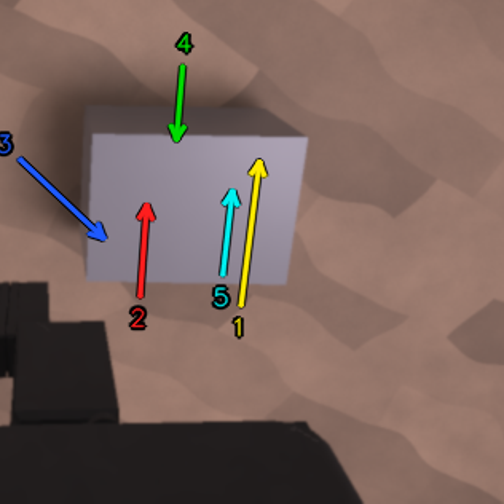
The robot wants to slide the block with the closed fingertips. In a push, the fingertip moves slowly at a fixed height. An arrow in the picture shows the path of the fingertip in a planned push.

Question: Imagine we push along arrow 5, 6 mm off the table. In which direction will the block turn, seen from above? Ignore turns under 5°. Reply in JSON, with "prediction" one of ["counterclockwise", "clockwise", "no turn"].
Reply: {"prediction": "counterclockwise"}
